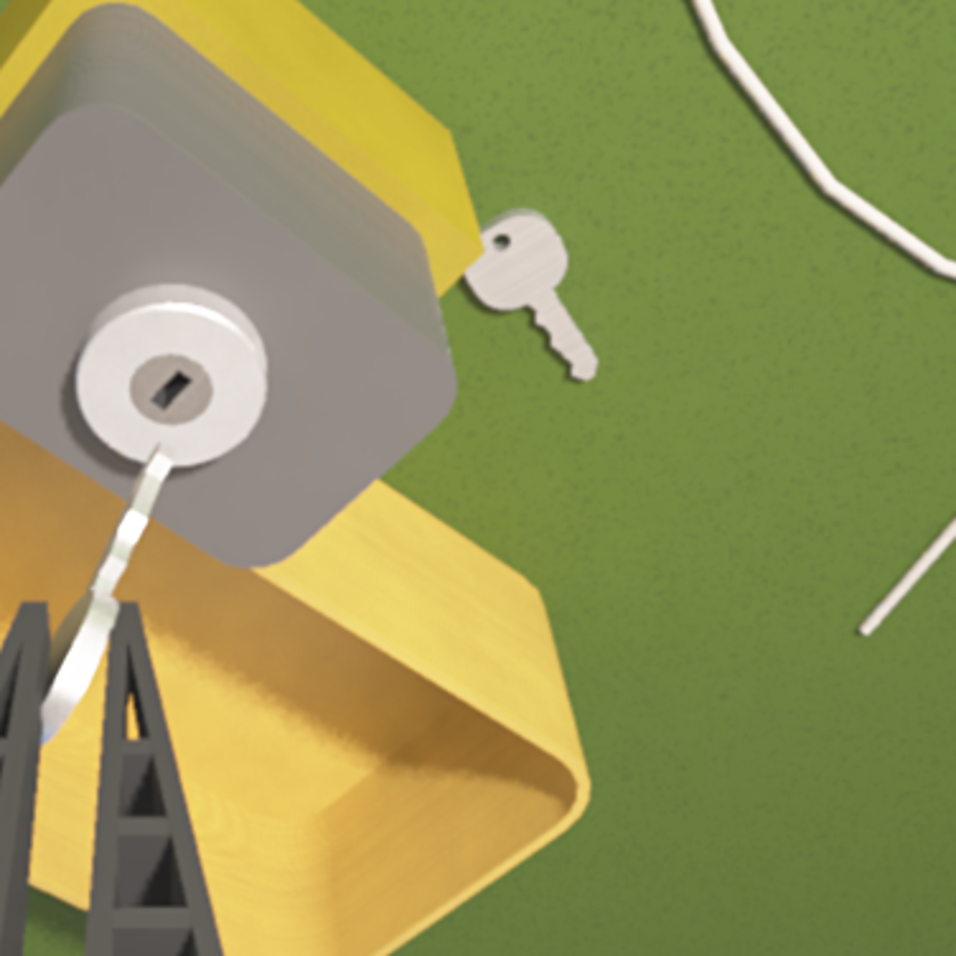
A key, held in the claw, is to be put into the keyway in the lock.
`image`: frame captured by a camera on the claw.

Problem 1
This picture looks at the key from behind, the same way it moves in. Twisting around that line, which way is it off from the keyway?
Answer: Counterclockwise.

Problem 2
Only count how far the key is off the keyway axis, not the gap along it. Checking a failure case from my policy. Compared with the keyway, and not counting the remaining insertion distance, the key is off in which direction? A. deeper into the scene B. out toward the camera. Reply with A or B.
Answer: B

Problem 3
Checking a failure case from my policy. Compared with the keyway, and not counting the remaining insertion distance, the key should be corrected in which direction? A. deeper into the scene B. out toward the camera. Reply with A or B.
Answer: A

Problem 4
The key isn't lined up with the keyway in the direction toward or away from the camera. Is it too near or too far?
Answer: Too near

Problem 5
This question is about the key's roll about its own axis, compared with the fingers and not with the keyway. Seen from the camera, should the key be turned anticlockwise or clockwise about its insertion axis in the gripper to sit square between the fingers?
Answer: Anticlockwise

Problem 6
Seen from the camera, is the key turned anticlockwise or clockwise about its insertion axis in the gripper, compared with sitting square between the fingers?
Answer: Clockwise

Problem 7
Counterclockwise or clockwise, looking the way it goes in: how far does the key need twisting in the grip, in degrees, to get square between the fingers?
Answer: counterclockwise, 23 degrees

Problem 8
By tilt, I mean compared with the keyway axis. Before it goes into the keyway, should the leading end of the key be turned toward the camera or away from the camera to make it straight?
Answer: away

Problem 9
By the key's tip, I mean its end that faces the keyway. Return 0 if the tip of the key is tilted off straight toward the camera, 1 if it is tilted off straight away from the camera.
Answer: 0

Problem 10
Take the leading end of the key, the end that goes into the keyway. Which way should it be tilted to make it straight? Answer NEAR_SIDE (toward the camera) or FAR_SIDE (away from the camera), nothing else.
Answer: FAR_SIDE

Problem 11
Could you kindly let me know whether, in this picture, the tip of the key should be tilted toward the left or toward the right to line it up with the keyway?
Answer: The tip should be tilted toward the left.

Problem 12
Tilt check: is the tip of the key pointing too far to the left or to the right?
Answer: right

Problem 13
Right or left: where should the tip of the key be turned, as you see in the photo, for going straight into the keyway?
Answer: left
